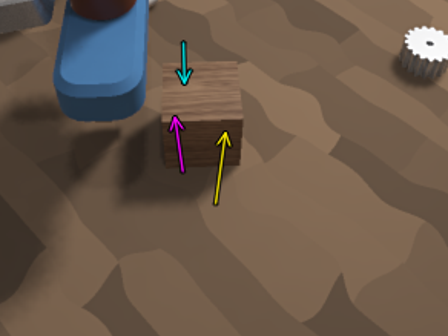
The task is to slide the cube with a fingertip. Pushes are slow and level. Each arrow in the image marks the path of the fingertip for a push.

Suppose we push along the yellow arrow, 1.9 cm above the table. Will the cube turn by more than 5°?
Yes.
